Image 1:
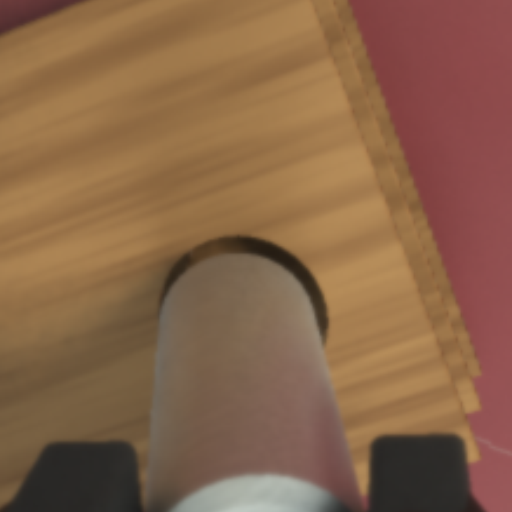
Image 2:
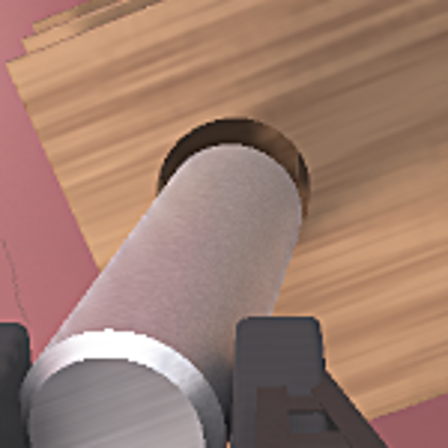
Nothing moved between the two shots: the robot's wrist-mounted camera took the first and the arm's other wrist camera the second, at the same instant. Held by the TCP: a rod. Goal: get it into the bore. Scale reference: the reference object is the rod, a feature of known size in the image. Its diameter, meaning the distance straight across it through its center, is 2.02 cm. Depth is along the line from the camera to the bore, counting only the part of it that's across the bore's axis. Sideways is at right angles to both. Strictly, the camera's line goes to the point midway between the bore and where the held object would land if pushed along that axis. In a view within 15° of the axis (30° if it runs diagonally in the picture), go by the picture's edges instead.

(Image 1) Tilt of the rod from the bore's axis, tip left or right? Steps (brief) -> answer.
Tip at x=237, y=324
50 mm back along its center line: x=251, y=488
If it were straight, that would be at x=148, y=486
The difference has a component of 91.3 px right
At about 10.38 px/mm, that's 91.3 / 10.38 = 8.8 mm
Its tail end leans asin(8.8 / 50) = 10° that way, so its tip points left
So: left
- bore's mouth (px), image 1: x=242, y=320
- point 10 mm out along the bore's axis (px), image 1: x=229, y=344
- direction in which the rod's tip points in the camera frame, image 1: [-0.12, -0.40, 0.91]
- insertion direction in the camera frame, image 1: [0.08, -0.40, 0.91]
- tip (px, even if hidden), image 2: x=234, y=209
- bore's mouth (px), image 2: x=234, y=194
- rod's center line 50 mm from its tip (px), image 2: x=162, y=348
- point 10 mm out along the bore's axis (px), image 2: x=236, y=214
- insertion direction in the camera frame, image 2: [-0.05, -0.40, 0.91]
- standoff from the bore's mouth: 4.6 mm
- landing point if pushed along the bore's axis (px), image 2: x=233, y=199
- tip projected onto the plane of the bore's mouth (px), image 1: x=243, y=313
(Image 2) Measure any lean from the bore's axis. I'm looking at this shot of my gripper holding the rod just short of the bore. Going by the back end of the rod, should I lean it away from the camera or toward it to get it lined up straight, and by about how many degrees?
Away from the camera, 2°
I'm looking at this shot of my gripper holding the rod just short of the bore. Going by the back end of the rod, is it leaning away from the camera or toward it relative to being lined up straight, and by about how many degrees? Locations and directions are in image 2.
Toward the camera, 2°
